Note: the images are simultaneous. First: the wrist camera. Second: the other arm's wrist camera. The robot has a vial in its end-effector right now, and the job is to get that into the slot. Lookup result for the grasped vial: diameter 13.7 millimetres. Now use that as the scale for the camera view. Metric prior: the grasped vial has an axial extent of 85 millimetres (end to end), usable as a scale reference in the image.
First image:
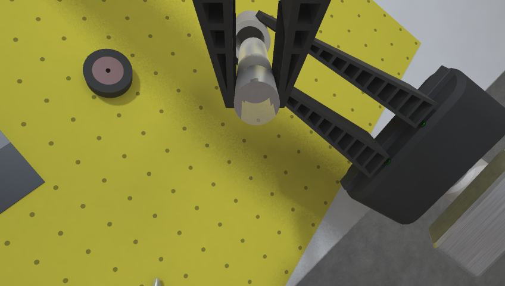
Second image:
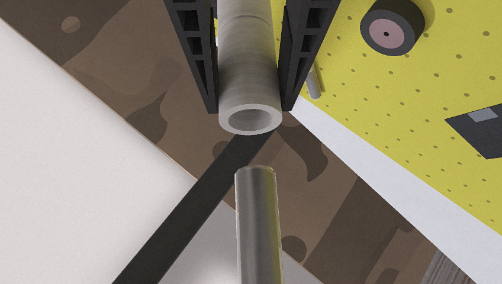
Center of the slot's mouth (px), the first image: [249, 41]
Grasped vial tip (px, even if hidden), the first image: [252, 50]
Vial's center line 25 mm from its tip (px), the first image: [253, 61]
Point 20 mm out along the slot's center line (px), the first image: [250, 47]
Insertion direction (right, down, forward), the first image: [-0.01, -0.42, 0.91]
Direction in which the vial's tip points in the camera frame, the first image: [-0.01, -0.42, 0.91]
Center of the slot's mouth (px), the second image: [250, 120]
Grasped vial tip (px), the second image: [254, 171]
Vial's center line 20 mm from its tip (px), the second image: [258, 231]
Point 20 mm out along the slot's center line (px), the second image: [253, 171]
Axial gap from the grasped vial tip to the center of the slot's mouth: 21 mm
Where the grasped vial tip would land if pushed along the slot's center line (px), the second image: [251, 118]
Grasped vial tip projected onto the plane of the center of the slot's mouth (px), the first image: [252, 44]

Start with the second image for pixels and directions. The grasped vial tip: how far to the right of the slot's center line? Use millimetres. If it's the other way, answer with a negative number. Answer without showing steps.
0

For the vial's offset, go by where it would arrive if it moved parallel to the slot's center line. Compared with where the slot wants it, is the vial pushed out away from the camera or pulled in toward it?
Pulled in

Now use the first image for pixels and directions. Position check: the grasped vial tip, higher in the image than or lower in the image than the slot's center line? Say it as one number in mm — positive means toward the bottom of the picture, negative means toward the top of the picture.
+1

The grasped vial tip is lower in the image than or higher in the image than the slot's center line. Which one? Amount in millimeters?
Lower, 1 mm
